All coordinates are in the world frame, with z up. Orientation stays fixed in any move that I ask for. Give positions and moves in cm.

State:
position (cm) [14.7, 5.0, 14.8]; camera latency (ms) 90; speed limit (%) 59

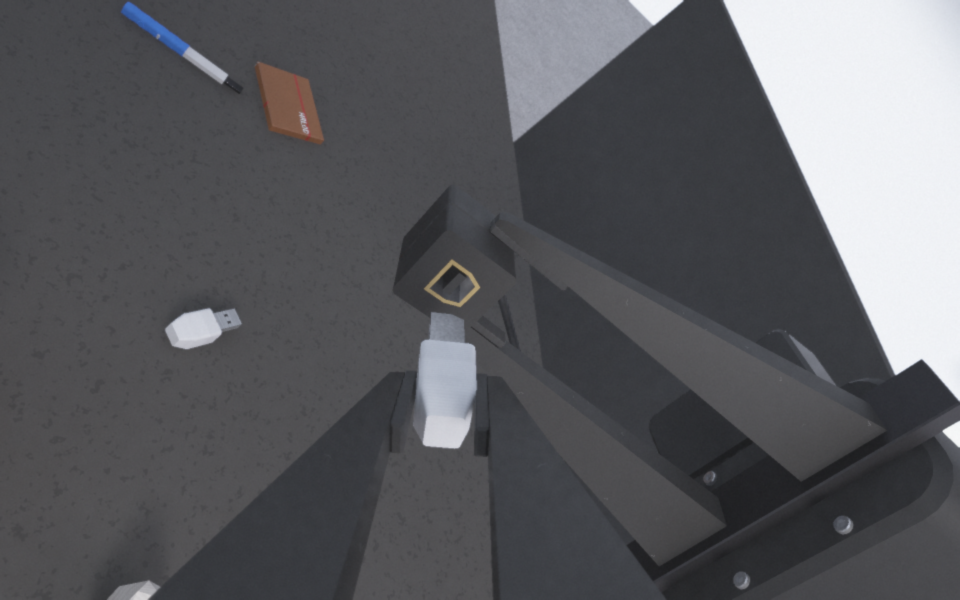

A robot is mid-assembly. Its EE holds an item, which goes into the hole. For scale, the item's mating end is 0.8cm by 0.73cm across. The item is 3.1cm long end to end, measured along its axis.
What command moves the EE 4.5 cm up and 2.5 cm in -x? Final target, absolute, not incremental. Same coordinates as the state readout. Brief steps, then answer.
Now at [14.7, 5.0, 14.8]
Move by [-2.5, 0.0, 4.5]
x: 14.7 - 2.5 = 12.2
y: 5.0 + 0.0 = 5.0
z: 14.8 + 4.5 = 19.3
Answer: [12.2, 5.0, 19.3]
